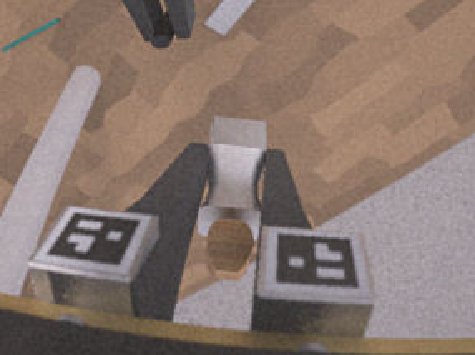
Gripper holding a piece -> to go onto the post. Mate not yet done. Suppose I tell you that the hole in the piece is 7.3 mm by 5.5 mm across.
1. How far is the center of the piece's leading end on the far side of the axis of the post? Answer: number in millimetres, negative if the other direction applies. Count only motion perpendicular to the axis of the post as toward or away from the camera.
7.1

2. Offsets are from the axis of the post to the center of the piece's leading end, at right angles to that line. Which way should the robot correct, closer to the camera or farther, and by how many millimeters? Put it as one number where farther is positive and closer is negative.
-7.1 mm

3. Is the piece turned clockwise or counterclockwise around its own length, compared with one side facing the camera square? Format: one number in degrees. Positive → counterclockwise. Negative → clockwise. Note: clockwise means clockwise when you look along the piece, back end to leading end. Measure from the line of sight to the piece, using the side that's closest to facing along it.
-3

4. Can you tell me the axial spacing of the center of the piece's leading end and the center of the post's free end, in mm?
25.9 mm

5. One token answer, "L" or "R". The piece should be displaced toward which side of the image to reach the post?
L

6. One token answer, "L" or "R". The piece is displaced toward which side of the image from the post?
R

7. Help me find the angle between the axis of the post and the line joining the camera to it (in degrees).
34°

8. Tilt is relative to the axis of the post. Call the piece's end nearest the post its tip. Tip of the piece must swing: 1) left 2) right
2

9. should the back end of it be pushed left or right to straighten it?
left

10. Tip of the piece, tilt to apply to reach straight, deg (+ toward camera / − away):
-3°

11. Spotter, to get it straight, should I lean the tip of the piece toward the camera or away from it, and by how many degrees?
Away from the camera, 3°

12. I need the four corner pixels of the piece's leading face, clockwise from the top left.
(212, 115), (267, 121), (260, 153), (209, 147)

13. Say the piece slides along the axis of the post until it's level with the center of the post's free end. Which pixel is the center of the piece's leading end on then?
(245, 84)

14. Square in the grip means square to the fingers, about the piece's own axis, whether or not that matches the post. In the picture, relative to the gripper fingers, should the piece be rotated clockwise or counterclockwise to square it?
It should be rotated counterclockwise.

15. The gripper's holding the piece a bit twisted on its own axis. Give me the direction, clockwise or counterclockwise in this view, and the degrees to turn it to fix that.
Counterclockwise, 5°

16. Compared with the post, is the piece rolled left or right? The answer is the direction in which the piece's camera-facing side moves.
right

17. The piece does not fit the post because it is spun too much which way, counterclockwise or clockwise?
clockwise

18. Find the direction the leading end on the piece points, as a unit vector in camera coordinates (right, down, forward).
[0.04, -0.76, 0.64]

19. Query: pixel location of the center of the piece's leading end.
(237, 134)

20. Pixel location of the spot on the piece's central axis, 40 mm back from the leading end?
(228, 250)

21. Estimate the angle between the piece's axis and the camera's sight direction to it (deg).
46°

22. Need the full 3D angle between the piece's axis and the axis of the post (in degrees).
5°
